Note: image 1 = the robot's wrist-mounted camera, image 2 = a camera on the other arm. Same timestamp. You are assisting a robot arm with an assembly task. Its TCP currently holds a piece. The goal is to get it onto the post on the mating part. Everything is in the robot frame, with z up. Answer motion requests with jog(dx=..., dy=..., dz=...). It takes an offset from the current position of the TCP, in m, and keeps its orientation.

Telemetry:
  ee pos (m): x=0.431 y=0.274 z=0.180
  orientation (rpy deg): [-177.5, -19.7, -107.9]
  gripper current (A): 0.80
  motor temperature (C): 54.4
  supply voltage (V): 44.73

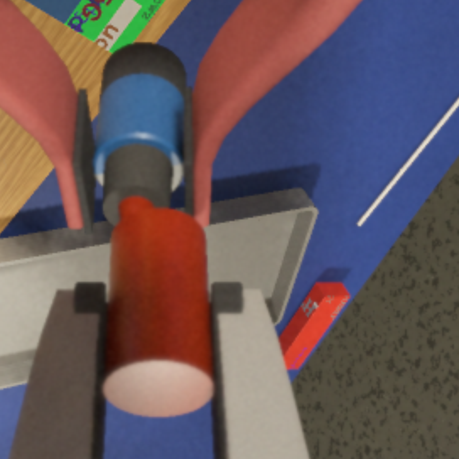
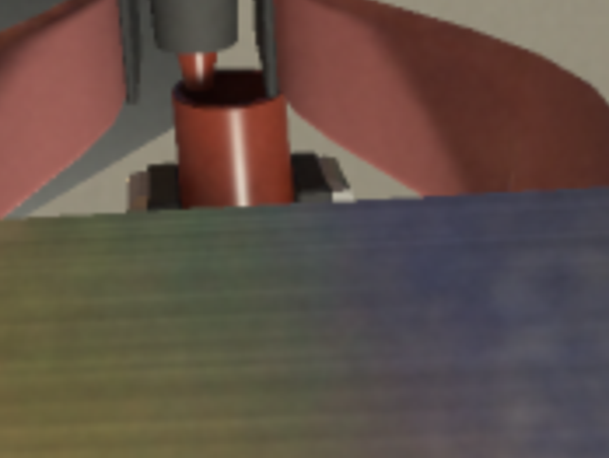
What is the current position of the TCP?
x=0.431 y=0.274 z=0.180
